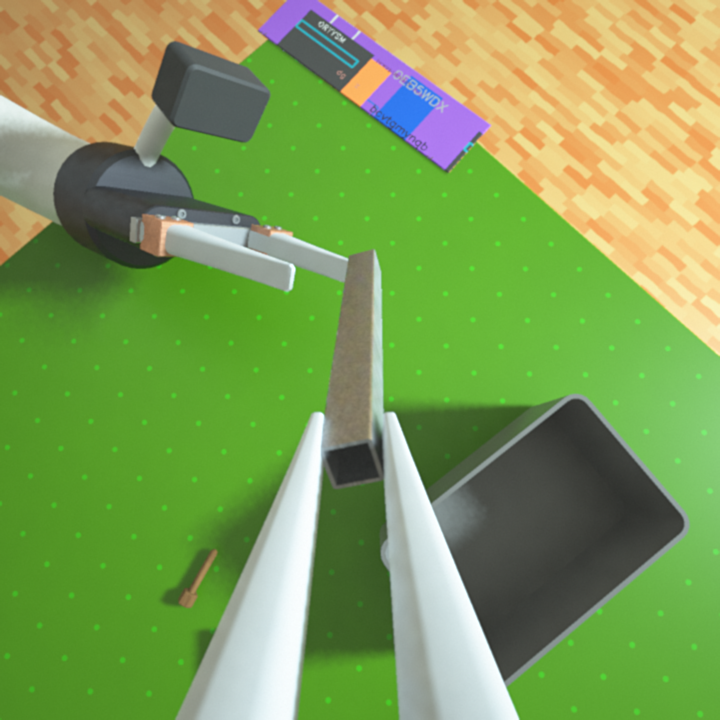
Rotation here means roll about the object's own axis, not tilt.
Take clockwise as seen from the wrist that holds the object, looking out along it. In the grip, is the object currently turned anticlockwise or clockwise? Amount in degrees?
anticlockwise, 15 deg
